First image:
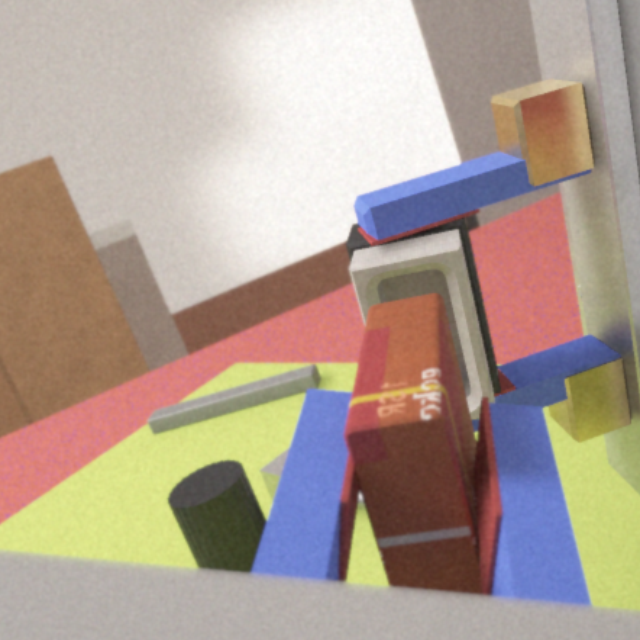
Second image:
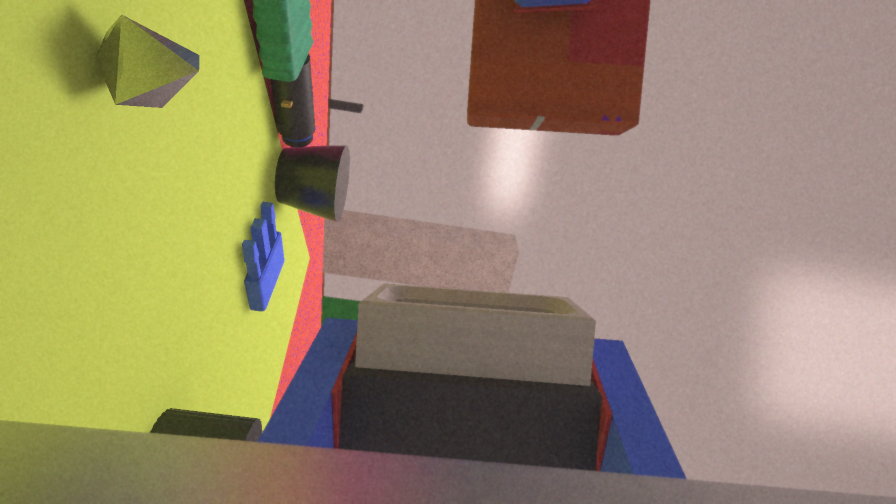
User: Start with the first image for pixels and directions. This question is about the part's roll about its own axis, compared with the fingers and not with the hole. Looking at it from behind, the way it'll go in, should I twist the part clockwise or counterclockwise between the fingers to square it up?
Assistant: clockwise
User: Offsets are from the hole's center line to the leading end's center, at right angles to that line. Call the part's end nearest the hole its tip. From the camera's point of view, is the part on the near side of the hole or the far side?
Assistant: The near side.
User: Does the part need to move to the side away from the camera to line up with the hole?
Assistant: Yes
